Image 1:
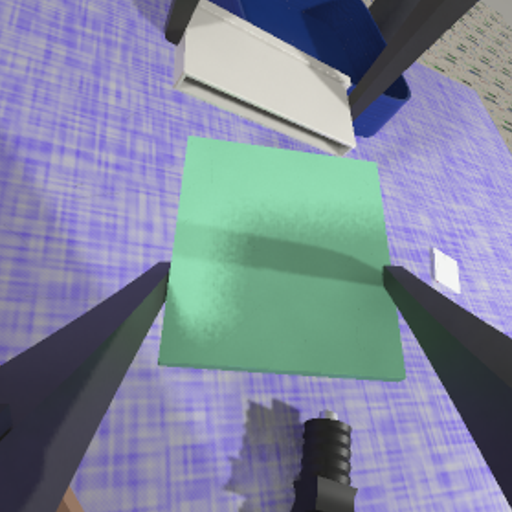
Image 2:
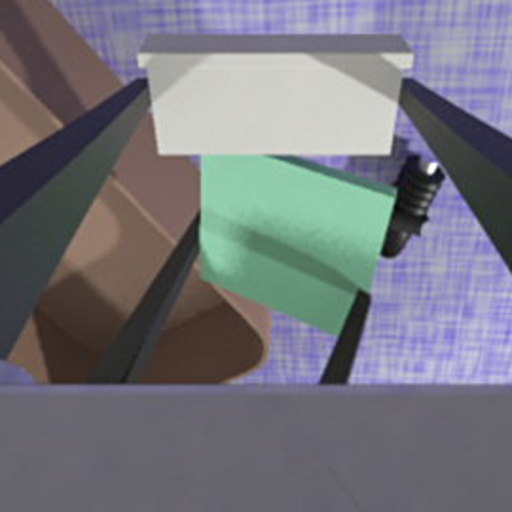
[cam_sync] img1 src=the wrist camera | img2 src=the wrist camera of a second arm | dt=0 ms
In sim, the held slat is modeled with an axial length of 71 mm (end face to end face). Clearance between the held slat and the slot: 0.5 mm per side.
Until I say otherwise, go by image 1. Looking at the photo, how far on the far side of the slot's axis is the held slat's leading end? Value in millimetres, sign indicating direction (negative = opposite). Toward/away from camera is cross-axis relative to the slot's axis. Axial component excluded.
6.7
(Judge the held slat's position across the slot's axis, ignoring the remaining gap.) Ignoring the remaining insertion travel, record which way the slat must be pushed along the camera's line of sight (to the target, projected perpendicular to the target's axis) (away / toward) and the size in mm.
Toward, 6.7 mm
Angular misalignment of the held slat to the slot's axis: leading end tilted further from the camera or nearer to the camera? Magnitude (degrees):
3° further
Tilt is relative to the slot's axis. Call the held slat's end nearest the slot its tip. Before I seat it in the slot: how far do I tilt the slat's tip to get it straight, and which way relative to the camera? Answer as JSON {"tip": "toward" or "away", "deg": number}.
{"tip": "toward", "deg": 3}
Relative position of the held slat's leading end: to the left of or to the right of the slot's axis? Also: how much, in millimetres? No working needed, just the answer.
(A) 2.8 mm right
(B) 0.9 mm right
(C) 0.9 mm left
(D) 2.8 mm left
A
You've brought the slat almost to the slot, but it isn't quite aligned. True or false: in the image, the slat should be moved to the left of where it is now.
True
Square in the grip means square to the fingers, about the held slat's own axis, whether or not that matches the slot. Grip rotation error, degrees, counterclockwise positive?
-11°
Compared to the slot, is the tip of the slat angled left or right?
Right.
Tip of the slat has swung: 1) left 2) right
2
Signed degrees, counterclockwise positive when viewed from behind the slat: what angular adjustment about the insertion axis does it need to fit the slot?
-22
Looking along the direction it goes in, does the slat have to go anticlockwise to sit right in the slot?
No
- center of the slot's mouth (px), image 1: (272, 120)
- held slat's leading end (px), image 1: (283, 153)
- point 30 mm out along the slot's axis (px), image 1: (278, 199)
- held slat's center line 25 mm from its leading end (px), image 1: (284, 217)
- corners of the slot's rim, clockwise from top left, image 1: (186, 75), (351, 147), (340, 156), (178, 88)
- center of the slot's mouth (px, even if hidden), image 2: (274, 146)
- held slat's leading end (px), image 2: (294, 159)
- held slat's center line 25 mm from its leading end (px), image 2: (286, 218)
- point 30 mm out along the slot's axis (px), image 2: (273, 220)
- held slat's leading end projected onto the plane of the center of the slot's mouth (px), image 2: (294, 138)
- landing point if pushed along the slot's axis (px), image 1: (282, 134)
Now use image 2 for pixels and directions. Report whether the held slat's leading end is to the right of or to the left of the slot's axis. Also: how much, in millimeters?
6.1 mm right
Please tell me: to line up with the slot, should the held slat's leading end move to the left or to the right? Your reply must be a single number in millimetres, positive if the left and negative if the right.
6.1
